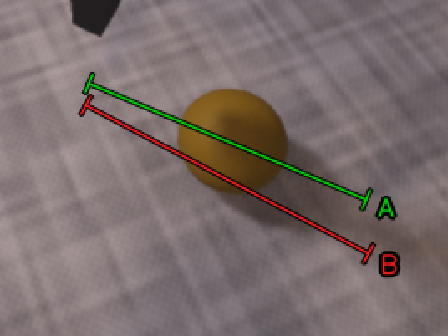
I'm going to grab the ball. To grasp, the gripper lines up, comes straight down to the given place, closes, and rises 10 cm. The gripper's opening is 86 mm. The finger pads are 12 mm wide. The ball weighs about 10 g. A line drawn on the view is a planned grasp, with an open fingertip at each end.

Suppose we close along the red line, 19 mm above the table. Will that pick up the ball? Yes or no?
No
